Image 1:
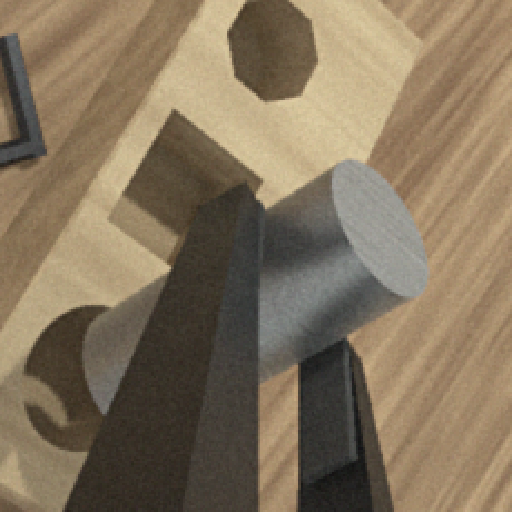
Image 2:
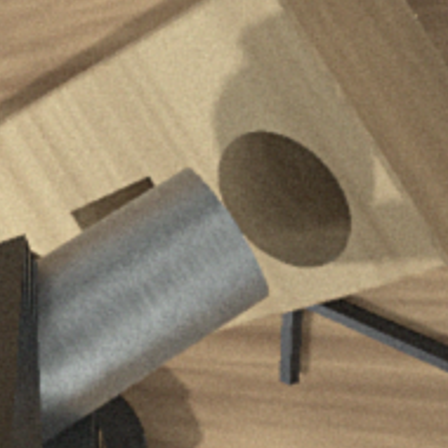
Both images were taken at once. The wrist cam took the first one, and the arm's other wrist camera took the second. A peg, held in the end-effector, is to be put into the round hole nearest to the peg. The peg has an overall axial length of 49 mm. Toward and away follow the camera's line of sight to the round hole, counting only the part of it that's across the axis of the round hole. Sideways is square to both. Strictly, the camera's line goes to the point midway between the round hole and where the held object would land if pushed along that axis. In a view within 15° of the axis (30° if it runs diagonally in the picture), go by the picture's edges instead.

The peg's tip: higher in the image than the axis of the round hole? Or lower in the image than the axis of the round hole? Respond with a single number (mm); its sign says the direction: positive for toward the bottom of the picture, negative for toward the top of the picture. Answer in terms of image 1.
-2
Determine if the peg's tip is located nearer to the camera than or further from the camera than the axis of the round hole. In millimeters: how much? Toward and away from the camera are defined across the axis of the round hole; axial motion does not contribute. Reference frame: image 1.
2 mm further
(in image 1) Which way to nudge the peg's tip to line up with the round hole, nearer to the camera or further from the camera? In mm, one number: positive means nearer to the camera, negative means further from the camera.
+2
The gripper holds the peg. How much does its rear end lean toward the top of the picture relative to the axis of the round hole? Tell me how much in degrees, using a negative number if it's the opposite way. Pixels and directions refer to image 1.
+31
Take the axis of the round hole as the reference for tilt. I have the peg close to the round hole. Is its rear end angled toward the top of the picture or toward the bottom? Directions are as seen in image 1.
Top
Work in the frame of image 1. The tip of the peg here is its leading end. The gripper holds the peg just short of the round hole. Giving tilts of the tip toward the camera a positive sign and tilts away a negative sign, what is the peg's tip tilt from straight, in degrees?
+13°
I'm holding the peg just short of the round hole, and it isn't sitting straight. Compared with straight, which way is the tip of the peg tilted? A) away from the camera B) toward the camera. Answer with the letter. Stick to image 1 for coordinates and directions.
B
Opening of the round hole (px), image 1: (88, 377)
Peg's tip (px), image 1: (134, 374)
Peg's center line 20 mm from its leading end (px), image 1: (228, 318)
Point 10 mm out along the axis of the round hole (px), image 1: (118, 383)
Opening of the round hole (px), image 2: (282, 200)
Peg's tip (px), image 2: (225, 231)
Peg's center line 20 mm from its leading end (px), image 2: (105, 308)
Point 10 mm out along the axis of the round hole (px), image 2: (244, 234)
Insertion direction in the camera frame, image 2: [0.63, -0.39, 0.68]
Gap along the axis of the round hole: 11 mm
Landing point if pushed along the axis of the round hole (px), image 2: (265, 195)
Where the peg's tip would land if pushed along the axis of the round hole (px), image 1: (103, 368)
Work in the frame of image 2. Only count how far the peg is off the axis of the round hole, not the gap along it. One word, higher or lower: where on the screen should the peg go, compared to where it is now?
lower
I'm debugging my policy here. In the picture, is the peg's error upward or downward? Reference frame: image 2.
Upward
